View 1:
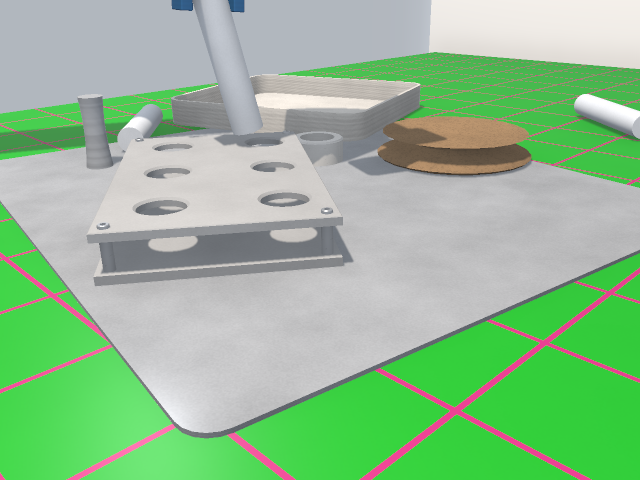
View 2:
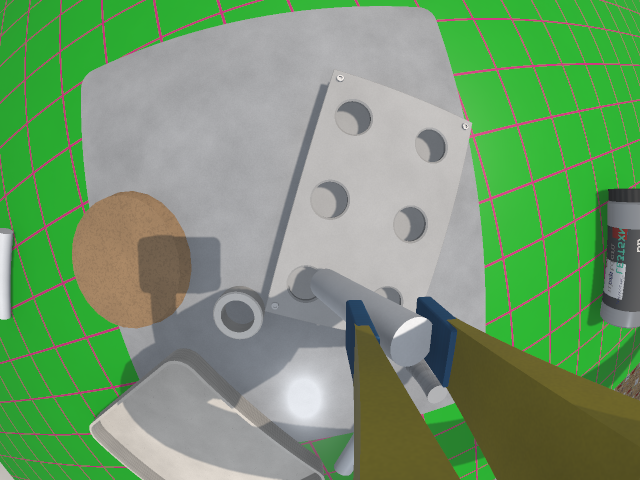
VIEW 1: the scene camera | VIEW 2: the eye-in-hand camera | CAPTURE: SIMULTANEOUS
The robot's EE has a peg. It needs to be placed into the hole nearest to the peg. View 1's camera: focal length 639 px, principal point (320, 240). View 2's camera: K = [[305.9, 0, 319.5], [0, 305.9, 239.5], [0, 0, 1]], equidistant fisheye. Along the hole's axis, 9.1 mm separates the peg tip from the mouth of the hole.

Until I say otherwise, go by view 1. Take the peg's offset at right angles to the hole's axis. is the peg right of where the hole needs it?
no

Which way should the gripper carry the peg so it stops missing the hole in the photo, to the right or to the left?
It should carry it to the right.

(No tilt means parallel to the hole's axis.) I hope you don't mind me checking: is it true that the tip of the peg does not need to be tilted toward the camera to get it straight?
No

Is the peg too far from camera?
No

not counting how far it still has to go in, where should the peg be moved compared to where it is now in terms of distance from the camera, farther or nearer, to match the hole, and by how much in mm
farther, 6.0 mm
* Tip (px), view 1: (248, 128)
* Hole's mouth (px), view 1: (264, 141)
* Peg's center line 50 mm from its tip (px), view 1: (222, 41)
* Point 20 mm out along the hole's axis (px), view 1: (263, 107)
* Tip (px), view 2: (325, 283)
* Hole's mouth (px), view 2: (306, 284)
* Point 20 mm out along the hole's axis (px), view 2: (307, 294)
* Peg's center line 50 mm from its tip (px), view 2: (363, 309)
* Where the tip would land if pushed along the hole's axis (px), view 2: (323, 279)
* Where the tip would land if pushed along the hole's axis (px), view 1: (248, 144)

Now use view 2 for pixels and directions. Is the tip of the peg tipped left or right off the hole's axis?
Left

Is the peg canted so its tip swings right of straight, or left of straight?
Left
